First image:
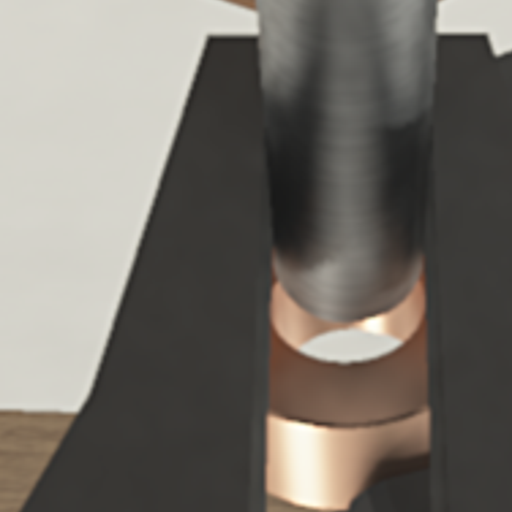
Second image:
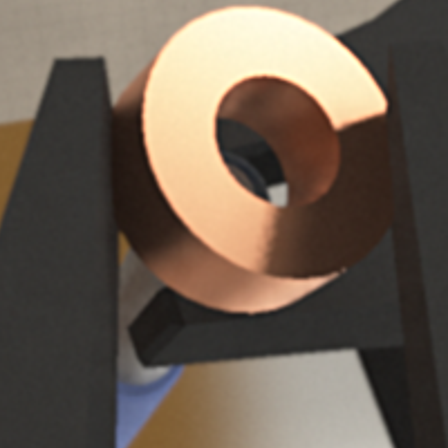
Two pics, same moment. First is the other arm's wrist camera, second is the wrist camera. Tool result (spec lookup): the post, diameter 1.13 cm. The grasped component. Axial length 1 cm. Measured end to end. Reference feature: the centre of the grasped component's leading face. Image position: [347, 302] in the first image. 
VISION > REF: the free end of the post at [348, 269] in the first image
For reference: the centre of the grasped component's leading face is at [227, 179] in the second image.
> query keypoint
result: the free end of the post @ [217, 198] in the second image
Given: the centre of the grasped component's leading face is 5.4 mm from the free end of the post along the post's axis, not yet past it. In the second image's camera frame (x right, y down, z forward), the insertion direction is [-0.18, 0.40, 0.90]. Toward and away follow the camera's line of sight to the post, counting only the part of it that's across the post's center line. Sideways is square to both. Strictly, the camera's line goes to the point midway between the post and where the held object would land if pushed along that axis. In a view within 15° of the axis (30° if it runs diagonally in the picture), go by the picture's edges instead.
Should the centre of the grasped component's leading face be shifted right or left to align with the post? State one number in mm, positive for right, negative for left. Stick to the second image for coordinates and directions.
+0.1
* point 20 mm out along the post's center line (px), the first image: [348, 382]
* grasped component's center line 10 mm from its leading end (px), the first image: [352, 384]
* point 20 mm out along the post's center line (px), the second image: [260, 123]
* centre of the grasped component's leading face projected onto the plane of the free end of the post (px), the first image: [347, 269]
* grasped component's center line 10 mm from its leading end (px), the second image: [277, 139]
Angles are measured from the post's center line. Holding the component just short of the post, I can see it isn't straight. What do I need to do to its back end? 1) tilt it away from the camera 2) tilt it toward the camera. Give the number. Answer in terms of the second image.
2
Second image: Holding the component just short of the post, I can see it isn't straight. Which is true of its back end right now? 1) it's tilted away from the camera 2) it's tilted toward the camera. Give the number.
1
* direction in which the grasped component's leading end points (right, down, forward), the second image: [-0.42, 0.41, 0.81]
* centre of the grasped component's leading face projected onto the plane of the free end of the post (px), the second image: [216, 197]
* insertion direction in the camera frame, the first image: [-0.01, -0.57, -0.82]
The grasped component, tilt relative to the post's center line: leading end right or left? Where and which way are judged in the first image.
left
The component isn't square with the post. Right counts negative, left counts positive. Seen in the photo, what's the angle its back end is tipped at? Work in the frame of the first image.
-2°
